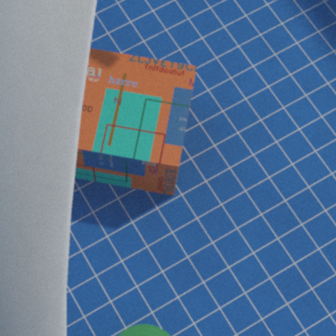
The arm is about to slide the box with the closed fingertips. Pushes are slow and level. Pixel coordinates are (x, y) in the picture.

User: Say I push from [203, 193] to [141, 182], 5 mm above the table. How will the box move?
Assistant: It slides, and turns clockwise by about 30° (seen from above).
